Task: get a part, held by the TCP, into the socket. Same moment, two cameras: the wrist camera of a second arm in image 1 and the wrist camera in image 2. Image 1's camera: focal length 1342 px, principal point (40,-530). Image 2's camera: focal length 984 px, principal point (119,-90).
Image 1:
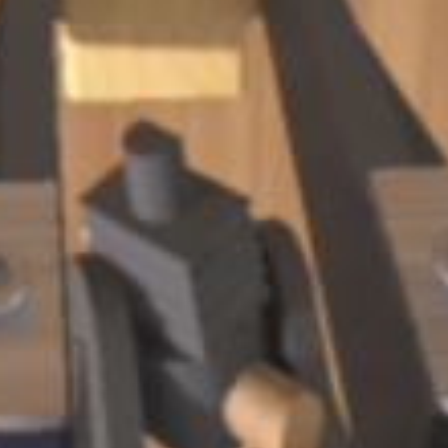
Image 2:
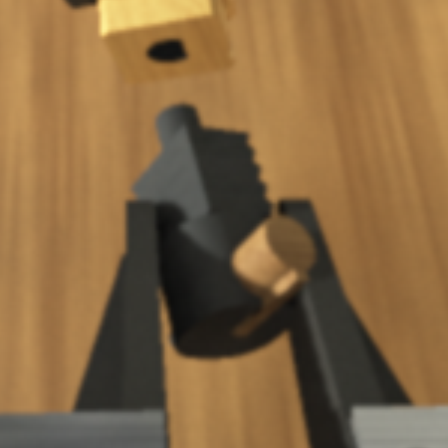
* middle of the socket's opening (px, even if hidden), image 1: (148,36)
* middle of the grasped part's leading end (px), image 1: (150,136)
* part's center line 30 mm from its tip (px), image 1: (197,373)
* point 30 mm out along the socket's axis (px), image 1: (148,261)
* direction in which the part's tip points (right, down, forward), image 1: [-0.19, -0.97, -0.16]
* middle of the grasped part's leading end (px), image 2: (176,116)
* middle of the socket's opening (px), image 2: (170,51)
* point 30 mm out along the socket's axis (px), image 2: (189,239)
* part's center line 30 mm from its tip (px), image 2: (231,309)
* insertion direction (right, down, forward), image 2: [-0.06, -0.79, 0.60]
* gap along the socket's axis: 11.8 mm
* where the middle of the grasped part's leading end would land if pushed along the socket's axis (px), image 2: (169,47)
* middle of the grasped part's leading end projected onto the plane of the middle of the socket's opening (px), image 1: (150,44)

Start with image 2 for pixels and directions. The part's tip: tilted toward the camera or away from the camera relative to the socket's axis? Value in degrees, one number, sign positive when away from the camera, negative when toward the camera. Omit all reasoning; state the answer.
8

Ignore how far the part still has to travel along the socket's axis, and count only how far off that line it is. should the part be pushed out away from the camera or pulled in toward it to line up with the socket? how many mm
pushed out away from the camera, 1.2 mm

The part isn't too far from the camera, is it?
No, it isn't.

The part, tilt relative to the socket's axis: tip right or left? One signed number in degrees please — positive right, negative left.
-9

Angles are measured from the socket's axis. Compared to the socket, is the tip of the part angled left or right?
Left.

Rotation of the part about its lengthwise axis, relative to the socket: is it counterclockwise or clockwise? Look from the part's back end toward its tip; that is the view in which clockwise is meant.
clockwise

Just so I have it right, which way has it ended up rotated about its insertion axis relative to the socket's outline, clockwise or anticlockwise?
Clockwise
